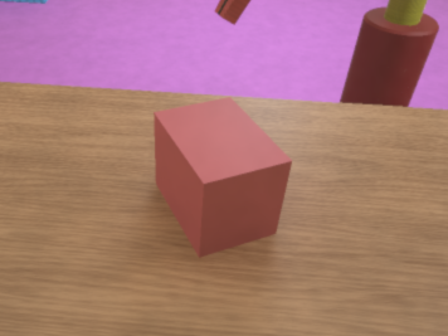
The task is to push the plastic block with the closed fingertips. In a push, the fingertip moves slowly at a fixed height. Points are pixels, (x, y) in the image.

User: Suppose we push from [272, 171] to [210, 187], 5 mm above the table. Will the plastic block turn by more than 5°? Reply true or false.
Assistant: true
